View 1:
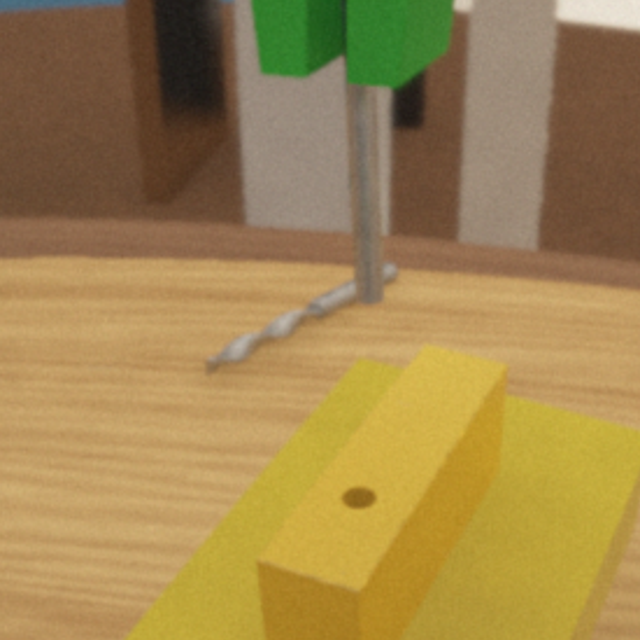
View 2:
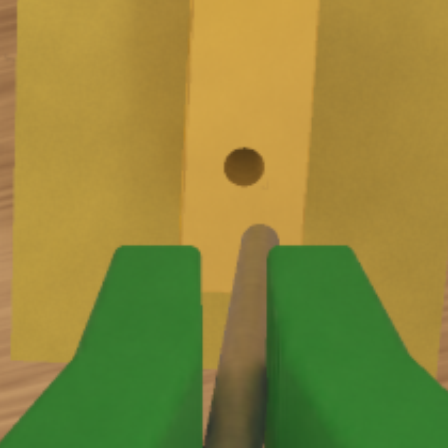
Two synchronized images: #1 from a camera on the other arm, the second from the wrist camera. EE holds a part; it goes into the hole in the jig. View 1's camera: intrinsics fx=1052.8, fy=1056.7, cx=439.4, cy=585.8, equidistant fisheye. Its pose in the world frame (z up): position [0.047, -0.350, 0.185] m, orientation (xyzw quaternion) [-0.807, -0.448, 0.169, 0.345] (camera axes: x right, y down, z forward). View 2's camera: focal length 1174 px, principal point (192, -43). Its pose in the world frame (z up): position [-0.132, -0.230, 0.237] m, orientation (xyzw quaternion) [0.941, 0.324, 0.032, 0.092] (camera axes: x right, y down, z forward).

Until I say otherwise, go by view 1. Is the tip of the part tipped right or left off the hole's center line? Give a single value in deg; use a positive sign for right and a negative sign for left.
+2

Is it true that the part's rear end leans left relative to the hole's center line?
yes

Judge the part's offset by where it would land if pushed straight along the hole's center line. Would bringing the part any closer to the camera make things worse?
No

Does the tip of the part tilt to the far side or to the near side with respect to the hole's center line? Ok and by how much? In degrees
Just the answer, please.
near side, 9 degrees

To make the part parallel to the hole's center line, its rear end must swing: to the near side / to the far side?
near side
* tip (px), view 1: (370, 299)
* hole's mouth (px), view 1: (359, 497)
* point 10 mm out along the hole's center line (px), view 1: (358, 454)
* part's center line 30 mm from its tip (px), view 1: (362, 121)
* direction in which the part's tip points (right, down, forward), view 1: [0.02, 0.81, 0.59]
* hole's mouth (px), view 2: (244, 167)
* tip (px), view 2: (260, 242)
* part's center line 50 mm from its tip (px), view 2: (236, 428)
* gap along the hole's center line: 38.9 mm
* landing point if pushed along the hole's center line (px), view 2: (246, 136)
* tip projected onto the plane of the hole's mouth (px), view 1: (370, 482)

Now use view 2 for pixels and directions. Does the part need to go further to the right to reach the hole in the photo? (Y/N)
N

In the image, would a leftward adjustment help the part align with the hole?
Yes
